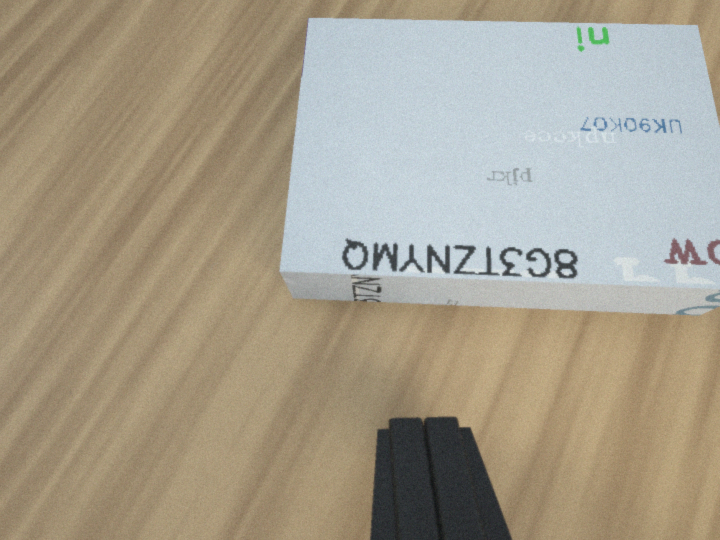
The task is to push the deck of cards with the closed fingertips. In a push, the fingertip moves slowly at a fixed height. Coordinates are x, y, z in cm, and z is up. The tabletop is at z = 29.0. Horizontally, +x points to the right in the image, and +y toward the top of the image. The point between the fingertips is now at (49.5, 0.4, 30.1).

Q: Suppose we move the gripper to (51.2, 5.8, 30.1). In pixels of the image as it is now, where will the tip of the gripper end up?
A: (487, 212)

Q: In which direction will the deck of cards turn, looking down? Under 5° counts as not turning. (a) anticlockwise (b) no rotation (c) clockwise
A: b
